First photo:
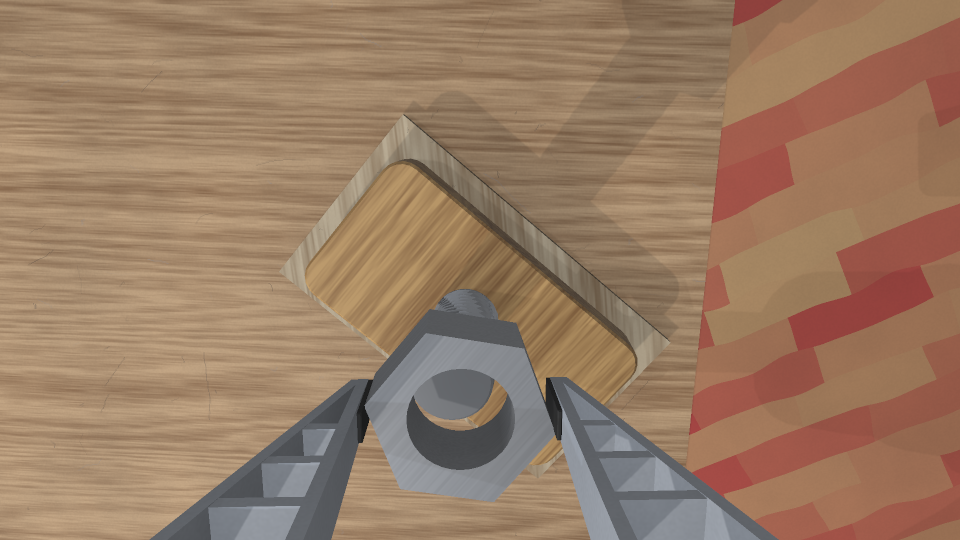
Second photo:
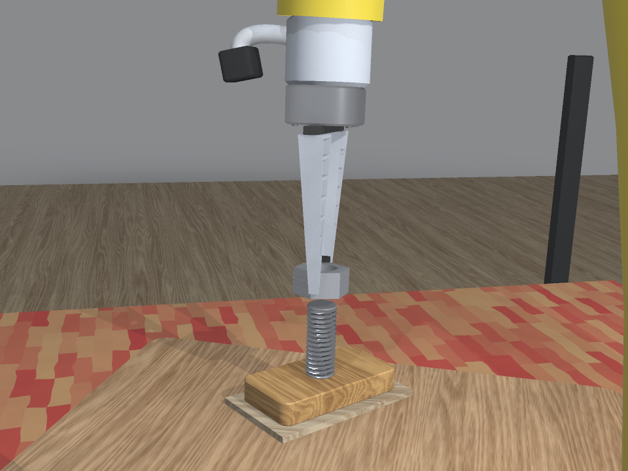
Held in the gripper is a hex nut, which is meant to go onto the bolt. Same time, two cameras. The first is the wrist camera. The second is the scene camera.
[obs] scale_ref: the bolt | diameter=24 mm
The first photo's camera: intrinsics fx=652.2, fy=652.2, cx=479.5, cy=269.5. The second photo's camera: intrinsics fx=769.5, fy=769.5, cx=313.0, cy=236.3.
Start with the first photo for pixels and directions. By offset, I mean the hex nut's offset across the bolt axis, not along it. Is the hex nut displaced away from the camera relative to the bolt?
No

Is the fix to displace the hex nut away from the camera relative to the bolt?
Yes

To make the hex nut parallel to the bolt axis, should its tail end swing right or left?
left

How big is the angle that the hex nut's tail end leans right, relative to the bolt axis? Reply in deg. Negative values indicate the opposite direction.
4

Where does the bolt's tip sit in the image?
[450, 381]

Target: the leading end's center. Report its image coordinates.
[460, 386]

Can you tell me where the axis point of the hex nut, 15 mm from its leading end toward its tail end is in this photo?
[460, 410]

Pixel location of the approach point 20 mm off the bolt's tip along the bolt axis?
[443, 413]

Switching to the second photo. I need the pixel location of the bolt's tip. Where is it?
[322, 304]

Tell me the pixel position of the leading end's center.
[320, 293]

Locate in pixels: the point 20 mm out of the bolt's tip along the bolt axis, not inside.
[322, 279]

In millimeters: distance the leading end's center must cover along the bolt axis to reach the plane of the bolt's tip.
8 mm

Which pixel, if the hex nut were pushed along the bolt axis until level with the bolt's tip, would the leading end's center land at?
[320, 302]

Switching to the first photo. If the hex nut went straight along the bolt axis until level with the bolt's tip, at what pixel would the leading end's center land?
[462, 374]
